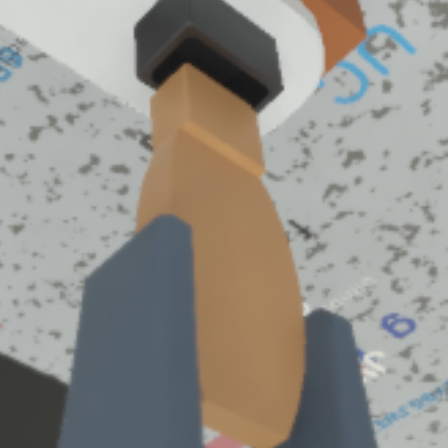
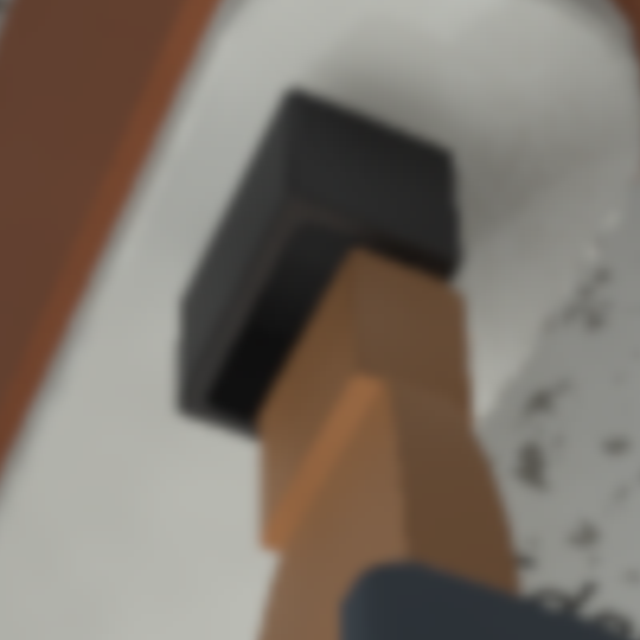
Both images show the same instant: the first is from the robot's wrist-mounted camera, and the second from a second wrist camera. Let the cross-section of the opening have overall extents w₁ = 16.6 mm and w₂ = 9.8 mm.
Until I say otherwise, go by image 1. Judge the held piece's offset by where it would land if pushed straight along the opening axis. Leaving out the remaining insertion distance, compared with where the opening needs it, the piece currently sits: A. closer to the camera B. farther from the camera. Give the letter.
B

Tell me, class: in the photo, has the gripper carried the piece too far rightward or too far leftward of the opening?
It has carried it too far leftward.
